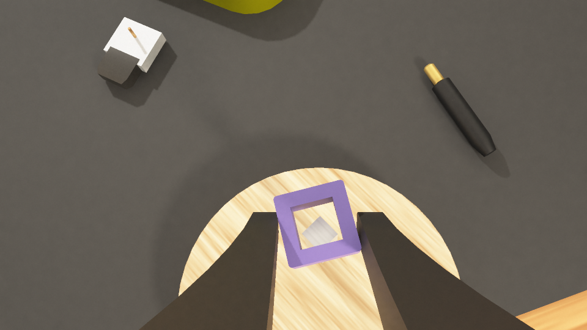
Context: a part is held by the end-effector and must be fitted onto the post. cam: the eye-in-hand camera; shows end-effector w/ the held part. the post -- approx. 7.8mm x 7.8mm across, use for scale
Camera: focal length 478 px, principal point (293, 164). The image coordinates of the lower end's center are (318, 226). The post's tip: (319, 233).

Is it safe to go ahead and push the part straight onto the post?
No. Twist the part 30° counterclockwise, as seen from its top. Then push it straight on.
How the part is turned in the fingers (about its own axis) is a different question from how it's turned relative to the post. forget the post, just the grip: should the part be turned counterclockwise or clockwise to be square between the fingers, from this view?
clockwise
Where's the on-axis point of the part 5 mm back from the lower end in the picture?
(317, 224)
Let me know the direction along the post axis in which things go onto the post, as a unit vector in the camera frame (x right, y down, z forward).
[0.07, 0.27, 0.96]
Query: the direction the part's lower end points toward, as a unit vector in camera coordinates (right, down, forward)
[0.10, 0.25, 0.96]
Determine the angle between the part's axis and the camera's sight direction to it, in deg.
8
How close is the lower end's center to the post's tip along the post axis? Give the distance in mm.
Unclear from nearly end-on: probably 2 to 18 mm. A side view would help.
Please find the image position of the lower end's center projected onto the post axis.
(318, 226)
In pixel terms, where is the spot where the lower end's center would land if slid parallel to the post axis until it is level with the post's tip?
(319, 234)
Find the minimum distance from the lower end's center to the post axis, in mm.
0
